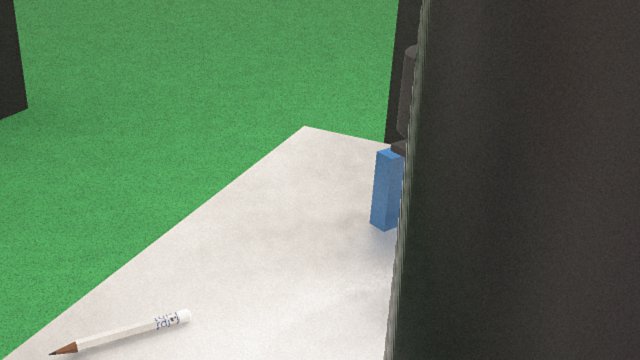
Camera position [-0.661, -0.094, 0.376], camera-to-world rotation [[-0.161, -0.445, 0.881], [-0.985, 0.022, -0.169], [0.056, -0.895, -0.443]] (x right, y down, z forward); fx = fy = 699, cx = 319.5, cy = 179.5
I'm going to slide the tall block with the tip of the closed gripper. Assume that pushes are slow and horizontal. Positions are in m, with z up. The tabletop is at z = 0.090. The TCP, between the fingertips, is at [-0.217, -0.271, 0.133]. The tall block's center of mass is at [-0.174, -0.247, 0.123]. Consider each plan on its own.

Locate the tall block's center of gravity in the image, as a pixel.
[391, 188]

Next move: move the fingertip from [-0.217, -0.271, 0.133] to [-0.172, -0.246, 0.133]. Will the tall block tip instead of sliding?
Yes

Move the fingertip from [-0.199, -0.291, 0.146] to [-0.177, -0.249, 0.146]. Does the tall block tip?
Yes
